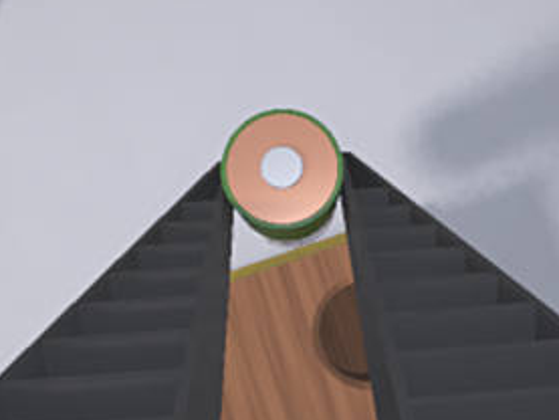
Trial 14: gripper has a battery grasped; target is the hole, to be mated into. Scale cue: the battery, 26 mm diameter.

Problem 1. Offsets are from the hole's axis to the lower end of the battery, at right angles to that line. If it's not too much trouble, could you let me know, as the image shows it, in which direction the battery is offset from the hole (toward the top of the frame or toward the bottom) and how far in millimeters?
Toward the top of the frame, 35.0 mm
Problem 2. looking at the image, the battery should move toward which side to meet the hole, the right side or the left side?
the right side
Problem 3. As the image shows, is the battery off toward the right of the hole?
No
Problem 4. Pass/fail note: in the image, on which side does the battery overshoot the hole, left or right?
Left
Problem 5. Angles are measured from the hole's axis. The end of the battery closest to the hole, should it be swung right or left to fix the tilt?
It should be swung left.
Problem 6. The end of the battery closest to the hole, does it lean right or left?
It leans right.
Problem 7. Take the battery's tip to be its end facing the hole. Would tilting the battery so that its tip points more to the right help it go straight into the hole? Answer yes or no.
no
